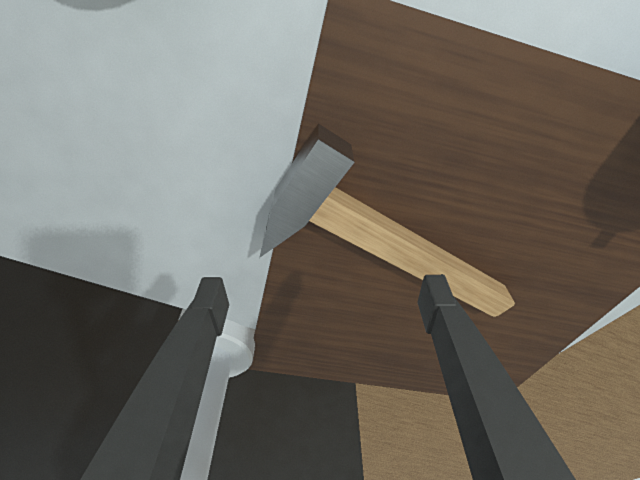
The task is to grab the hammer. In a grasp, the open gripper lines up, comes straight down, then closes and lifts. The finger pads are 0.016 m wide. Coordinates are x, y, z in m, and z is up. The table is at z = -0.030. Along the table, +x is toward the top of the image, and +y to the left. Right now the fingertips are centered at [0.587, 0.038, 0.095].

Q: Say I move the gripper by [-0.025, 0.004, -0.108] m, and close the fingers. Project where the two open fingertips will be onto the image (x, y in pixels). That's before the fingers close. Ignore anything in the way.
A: [258, 203] and [374, 202]

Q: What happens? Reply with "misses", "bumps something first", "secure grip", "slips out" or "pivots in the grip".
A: secure grip
